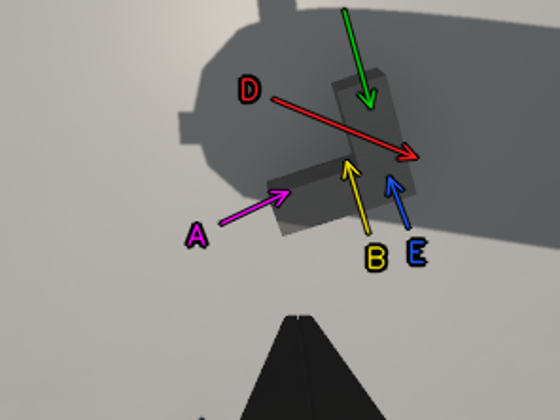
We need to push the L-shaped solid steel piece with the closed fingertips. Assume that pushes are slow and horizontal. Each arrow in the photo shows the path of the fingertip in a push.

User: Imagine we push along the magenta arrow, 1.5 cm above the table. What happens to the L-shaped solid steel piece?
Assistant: It slides along with almost no turn.
